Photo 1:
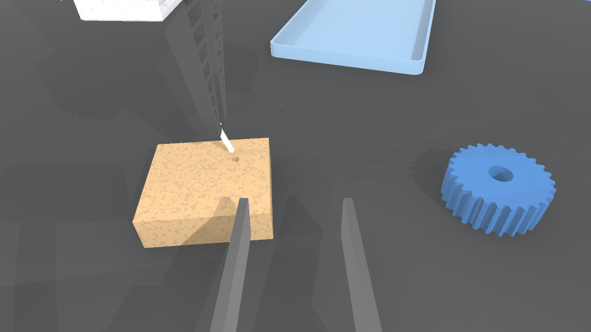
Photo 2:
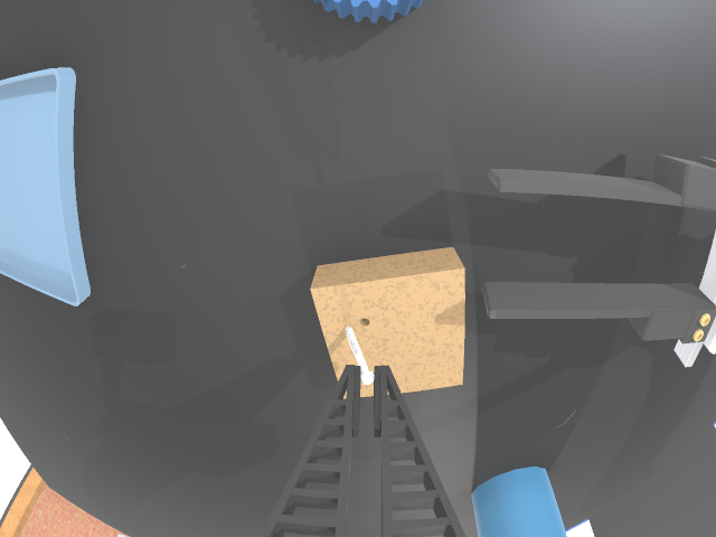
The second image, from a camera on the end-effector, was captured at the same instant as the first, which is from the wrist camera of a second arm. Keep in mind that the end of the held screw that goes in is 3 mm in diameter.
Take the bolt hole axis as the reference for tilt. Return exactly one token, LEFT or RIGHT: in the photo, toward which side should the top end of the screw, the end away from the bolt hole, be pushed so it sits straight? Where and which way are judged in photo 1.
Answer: RIGHT
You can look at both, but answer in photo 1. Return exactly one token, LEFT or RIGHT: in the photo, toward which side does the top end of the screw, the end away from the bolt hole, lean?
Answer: LEFT
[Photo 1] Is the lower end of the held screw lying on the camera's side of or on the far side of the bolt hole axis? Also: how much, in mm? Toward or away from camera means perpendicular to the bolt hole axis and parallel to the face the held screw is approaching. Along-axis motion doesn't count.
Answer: far side, 7.3 mm
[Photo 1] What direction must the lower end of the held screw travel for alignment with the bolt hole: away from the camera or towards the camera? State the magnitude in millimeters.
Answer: towards, 7.3 mm
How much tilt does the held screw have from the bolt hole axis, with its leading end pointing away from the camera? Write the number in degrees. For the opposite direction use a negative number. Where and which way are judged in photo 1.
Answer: 16
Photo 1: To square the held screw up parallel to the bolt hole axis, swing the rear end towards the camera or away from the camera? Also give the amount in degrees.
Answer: away, 16°
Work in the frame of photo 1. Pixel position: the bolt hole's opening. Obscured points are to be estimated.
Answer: (235, 159)
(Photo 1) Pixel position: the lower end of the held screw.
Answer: (231, 150)
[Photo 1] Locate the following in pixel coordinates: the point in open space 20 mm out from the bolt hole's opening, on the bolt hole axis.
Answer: (230, 129)
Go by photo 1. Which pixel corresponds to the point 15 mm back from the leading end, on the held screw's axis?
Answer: (222, 135)
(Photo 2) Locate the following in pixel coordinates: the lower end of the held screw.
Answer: (348, 329)
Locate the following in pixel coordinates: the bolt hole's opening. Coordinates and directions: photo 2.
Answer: (364, 322)
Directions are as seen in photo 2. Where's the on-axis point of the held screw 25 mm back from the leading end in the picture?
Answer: (367, 377)
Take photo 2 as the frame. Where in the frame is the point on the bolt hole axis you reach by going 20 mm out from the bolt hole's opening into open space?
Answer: (363, 356)
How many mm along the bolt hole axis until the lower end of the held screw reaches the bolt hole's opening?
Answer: 0.6 mm
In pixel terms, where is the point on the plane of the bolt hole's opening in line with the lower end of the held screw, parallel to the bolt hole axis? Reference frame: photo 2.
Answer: (348, 328)
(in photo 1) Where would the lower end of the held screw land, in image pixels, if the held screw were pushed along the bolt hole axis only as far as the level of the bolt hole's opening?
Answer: (232, 151)
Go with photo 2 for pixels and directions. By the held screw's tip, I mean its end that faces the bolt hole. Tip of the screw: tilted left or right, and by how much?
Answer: Left by 19°
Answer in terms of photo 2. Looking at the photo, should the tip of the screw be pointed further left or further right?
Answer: It should be pointed further right.
